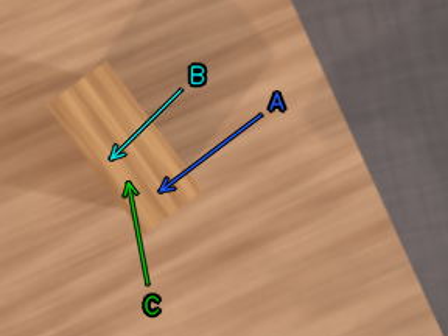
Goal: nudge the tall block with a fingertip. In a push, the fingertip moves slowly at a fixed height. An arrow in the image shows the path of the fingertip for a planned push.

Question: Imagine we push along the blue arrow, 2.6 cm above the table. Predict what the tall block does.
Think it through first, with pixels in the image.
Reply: The push goes from (260, 115) to (160, 191).
In the image, it goes mostly left.
The center of mass is at (122, 147).
The push's line passes below the center of mass.
Pushing left, below the center of mass, turns it clockwise.
Answer: It slides, and turns clockwise by about 35° (seen from above).
